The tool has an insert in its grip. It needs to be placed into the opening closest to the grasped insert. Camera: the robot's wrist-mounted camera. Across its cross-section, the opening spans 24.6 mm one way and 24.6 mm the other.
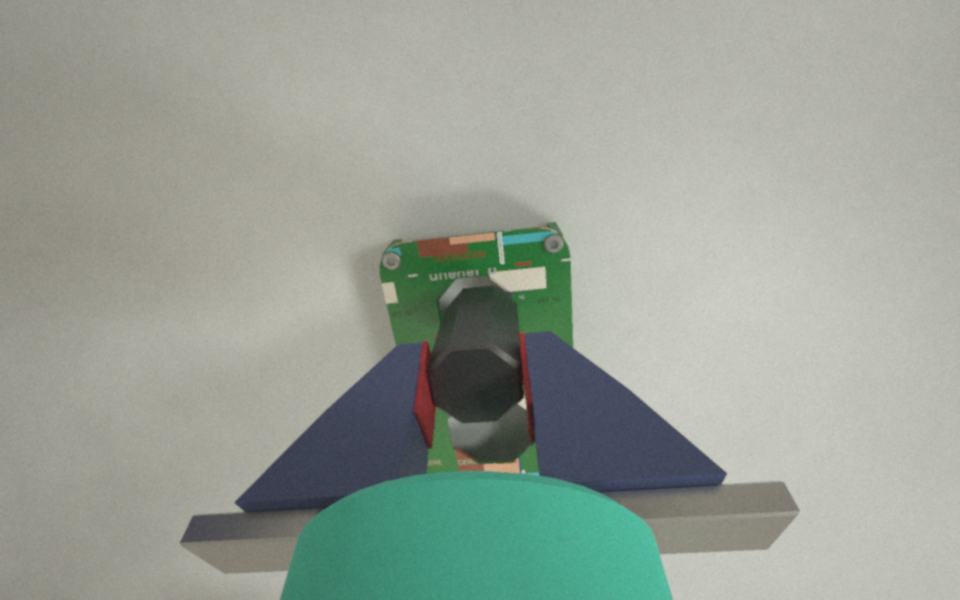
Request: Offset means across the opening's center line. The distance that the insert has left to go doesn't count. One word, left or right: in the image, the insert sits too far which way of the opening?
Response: right
